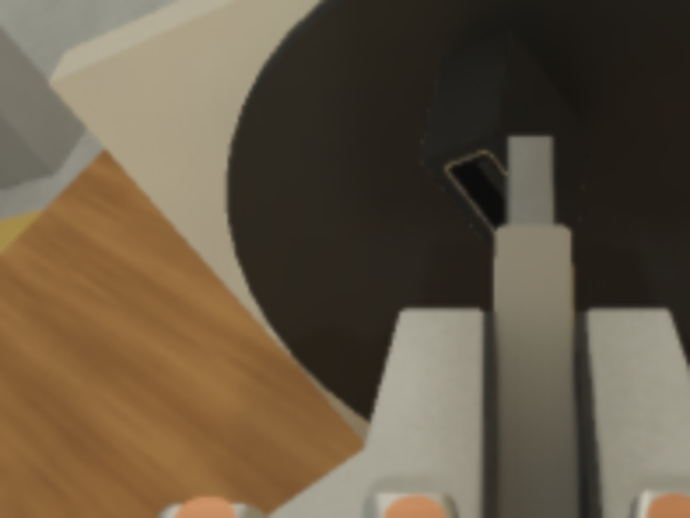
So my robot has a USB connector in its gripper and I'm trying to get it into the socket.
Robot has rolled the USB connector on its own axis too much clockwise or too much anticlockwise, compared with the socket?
clockwise
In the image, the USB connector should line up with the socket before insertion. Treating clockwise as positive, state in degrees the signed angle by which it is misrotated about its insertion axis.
+32.9°
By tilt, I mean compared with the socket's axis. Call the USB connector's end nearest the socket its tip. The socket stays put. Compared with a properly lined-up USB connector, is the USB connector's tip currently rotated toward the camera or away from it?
The tip is rotated 8.6° toward the camera.
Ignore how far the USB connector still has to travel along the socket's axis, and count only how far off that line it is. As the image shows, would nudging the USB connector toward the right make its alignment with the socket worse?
Yes
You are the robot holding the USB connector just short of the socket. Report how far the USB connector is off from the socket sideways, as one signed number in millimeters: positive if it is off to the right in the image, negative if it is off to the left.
+2.7 mm
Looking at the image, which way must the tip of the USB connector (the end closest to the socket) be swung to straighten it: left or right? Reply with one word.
right
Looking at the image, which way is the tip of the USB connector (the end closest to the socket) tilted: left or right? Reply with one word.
left
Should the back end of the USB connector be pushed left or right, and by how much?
Left, 8.1°
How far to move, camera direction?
6.0 mm away from the camera.
